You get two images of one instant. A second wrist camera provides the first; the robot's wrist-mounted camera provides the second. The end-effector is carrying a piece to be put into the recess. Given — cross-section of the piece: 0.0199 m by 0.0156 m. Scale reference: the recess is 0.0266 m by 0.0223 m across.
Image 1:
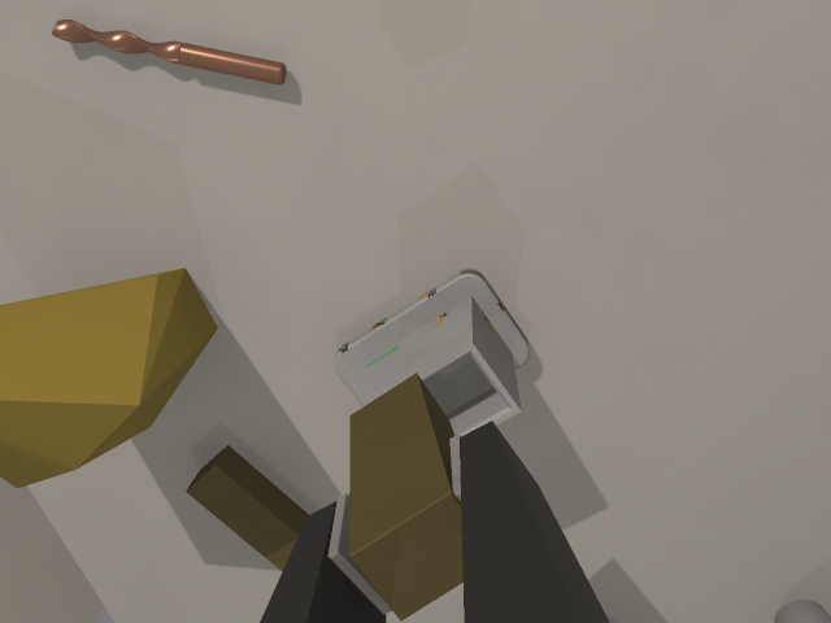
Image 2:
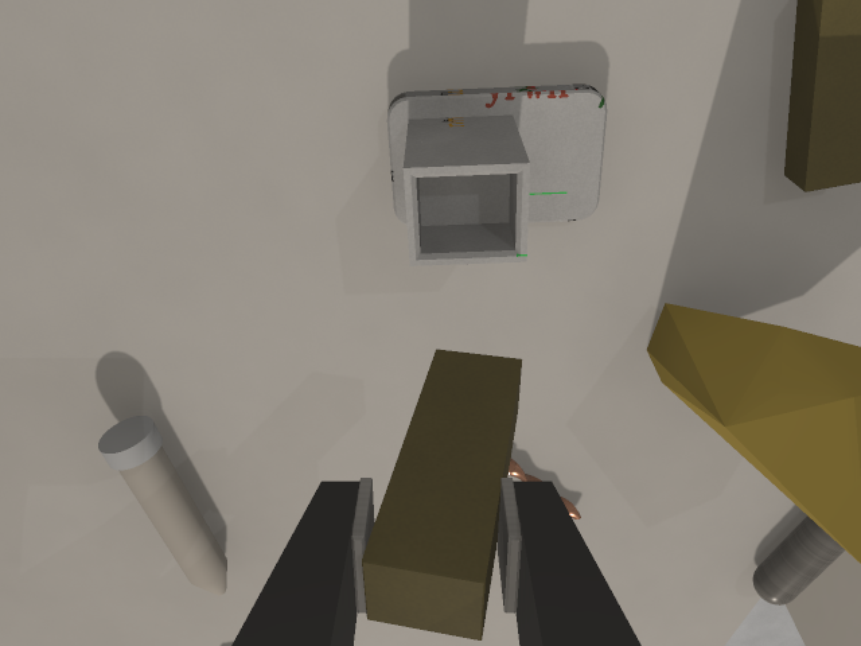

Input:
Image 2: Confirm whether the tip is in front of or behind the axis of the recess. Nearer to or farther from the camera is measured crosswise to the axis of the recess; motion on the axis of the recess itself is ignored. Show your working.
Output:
Image 2: tip at (477, 380), recess at (467, 216)
Image 1: tip at (400, 417), recess at (454, 403)
Let g be the gap along the axis, d the offset away from image 2's camera, and s the offset to the right in image 2
s ≈ -1.4 mm
In image 2 it looks 38.0 mm out along the axis: 0.4 g + 0.92 d + 0.01 s = 38.0
In image 1 it looks 4.2 mm out along the axis: 0.48 g - 0.68 d + 0.56 s = 4.2
Solving: g = 42.6 mm, d = 22.8 mm
Final answer: Behind

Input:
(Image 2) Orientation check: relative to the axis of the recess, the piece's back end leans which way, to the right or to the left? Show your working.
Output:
Tip at (477, 380)
50 mm back along its center line: (435, 553)
If it were straight, that would be at (494, 555)
The difference has a component of 58.7 px to the left
At about 5.75 px/mm, that's 58.7 / 5.75 = 10.2 mm
Its back end leans asin(10.2 / 50) = 12° that way, so its tip points to the right
Final answer: Left

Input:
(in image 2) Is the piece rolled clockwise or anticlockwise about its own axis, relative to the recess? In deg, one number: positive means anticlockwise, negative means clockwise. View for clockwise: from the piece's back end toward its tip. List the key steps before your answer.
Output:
Across its tip, its midline runs from (436, 375) to (520, 385)
Matched to the recess, that would run from (436, 376) to (520, 384)
So it's rolled about 2° clockwise
Final answer: -2

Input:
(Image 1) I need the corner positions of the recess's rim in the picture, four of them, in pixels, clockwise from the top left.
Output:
(400, 397), (469, 355), (508, 408), (439, 447)

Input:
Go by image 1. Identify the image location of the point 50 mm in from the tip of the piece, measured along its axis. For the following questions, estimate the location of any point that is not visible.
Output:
(419, 525)

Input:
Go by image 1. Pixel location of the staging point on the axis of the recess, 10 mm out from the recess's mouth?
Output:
(453, 418)

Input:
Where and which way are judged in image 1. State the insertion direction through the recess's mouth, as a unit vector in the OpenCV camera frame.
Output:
[0.06, -0.35, 0.94]

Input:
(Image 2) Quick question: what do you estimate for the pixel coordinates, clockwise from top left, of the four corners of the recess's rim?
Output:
(415, 179), (517, 175), (515, 252), (420, 255)

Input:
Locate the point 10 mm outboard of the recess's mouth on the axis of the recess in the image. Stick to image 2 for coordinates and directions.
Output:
(469, 232)

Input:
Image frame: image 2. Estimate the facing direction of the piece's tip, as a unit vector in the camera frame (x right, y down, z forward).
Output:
[0.20, -0.53, 0.82]

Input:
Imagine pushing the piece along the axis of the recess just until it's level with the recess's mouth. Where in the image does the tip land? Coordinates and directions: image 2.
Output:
(469, 290)

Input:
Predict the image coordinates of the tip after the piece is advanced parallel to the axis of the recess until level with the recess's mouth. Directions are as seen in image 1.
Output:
(413, 349)

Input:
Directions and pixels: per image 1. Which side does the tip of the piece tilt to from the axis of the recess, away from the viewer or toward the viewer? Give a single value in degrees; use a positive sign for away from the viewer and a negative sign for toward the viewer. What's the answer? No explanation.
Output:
8

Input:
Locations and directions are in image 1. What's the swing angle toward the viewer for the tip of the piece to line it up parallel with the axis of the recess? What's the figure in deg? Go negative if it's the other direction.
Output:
8
